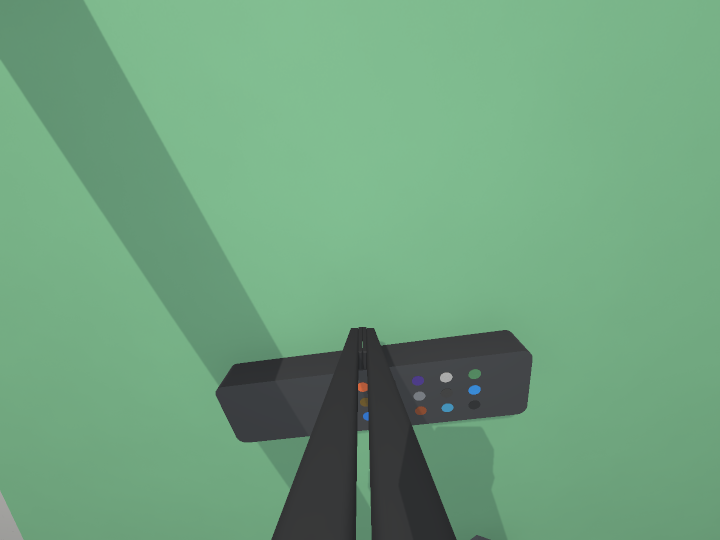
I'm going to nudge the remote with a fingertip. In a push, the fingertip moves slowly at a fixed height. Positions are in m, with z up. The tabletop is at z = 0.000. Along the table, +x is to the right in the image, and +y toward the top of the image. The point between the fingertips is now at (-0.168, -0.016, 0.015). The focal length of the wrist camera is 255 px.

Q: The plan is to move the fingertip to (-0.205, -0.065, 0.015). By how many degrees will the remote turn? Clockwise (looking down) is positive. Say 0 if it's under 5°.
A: -16
